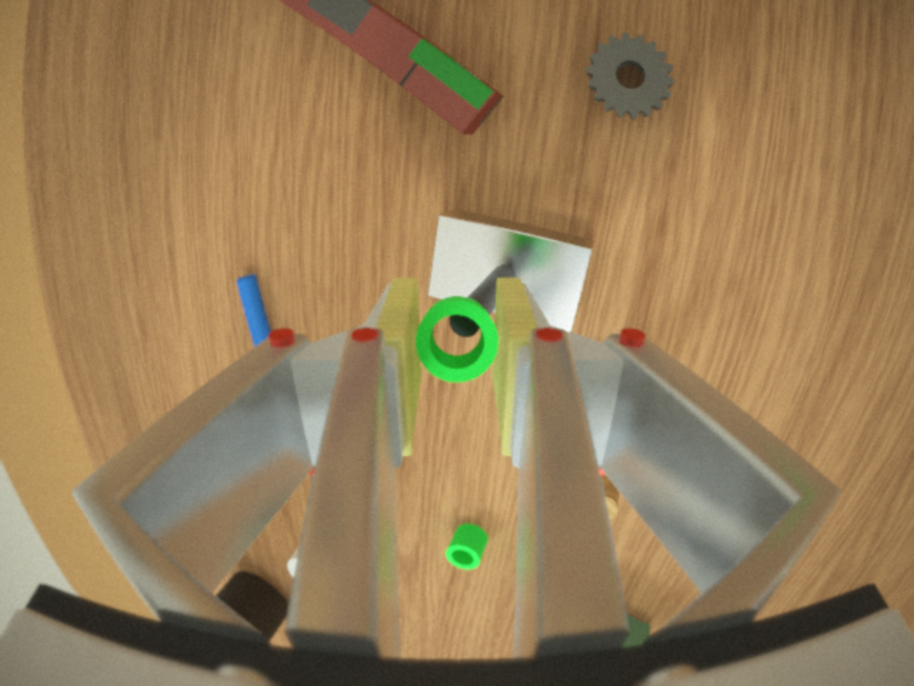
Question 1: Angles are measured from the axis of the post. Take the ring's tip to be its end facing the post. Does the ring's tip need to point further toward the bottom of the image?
No
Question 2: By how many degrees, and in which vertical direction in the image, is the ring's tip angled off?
14° down
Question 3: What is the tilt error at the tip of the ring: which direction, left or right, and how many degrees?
Left, 17°
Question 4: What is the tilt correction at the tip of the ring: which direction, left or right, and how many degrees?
Right, 17°
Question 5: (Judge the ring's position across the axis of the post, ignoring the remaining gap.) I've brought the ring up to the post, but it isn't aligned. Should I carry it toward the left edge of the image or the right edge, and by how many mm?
The right edge, 0.9 mm
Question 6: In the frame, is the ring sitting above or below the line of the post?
Below
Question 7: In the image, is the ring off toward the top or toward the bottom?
Bottom
